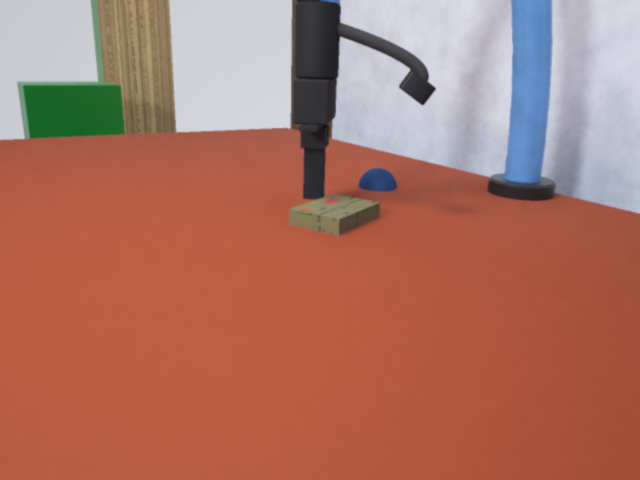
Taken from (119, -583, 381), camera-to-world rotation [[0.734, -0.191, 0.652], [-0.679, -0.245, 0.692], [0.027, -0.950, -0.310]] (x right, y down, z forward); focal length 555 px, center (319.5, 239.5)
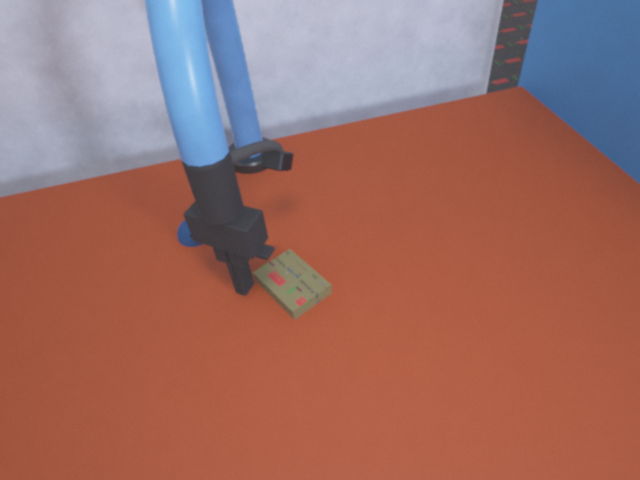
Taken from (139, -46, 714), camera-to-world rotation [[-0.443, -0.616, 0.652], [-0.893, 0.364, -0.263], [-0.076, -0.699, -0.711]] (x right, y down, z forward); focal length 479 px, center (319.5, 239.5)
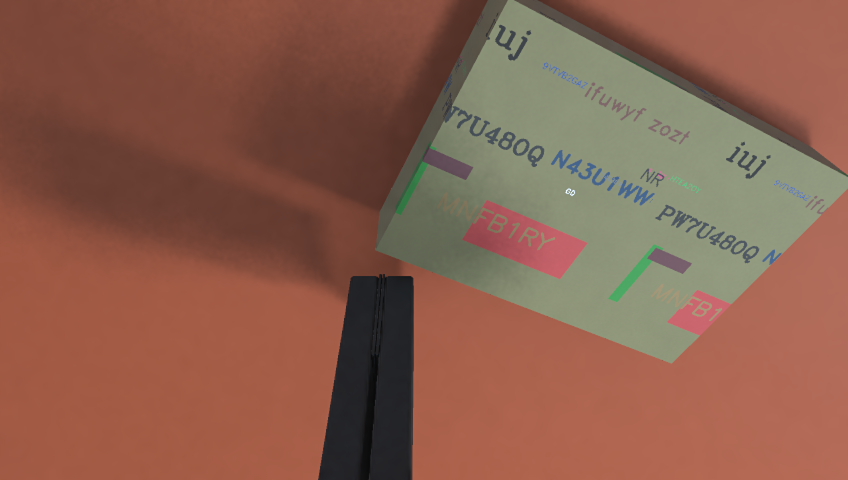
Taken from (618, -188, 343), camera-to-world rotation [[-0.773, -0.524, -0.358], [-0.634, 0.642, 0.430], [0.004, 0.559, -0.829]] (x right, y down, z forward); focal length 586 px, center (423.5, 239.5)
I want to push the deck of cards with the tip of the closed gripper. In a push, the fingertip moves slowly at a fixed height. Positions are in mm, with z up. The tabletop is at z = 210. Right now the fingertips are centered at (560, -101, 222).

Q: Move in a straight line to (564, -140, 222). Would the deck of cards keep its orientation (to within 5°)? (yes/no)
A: no

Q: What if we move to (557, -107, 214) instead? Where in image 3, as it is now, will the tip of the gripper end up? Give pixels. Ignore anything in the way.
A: (407, 284)
